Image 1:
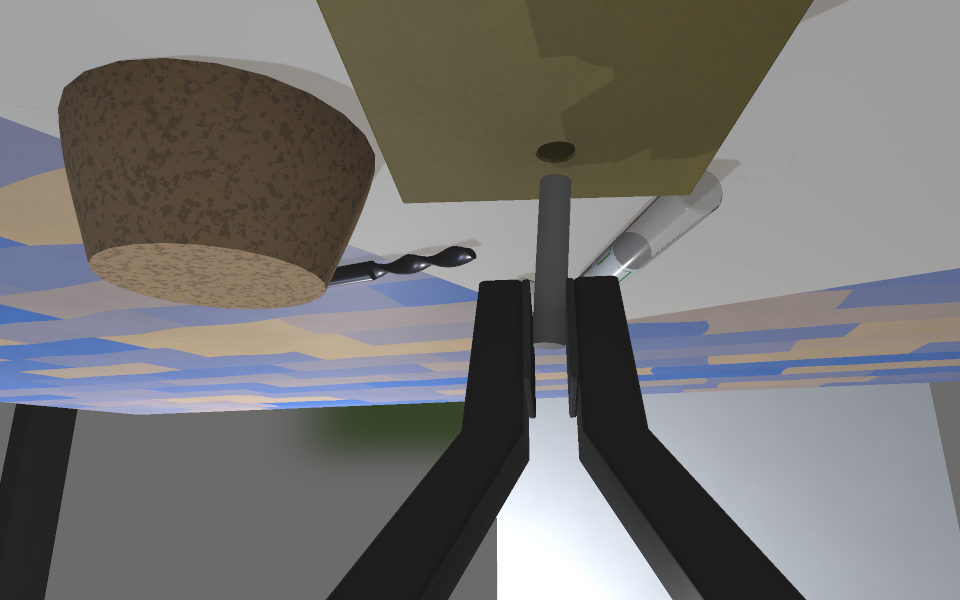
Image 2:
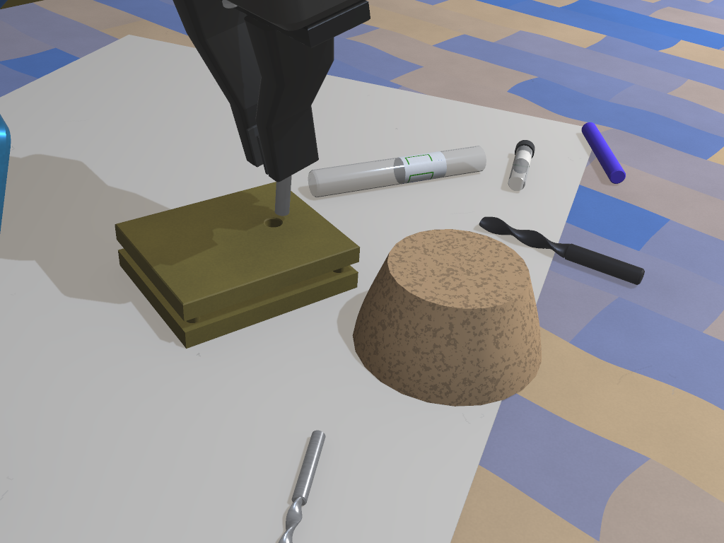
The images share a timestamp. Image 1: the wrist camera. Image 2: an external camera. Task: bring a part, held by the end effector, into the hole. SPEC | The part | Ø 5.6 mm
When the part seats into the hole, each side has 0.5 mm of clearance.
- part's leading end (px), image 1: [555, 181]
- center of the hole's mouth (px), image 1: [556, 152]
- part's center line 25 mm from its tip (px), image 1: [549, 317]
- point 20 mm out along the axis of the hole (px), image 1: [561, 261]
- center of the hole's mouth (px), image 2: [273, 222]
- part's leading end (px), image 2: [282, 211]
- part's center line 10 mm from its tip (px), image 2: [283, 189]
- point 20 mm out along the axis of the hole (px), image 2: [273, 175]
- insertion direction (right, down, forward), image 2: [-0.06, 0.82, 0.56]
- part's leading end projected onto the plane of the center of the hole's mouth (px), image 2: [282, 219]
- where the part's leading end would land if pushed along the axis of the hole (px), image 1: [554, 163]
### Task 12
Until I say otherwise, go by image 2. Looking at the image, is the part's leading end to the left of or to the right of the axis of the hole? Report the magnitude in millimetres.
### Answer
right, 3 mm
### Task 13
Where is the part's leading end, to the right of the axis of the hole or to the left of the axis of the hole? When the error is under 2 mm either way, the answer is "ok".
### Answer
right
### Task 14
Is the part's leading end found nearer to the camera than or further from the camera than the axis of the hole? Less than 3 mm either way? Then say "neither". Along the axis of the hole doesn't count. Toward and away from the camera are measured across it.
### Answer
neither
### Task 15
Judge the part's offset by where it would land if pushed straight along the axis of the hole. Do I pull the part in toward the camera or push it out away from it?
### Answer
Pull it in toward the camera, 2 mm.
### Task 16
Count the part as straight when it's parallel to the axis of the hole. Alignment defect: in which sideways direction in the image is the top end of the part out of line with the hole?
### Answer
Right
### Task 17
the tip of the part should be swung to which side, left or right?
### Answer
right
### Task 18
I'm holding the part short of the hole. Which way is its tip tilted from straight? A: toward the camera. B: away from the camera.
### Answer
B
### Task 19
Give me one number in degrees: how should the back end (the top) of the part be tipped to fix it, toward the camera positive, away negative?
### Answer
-4°
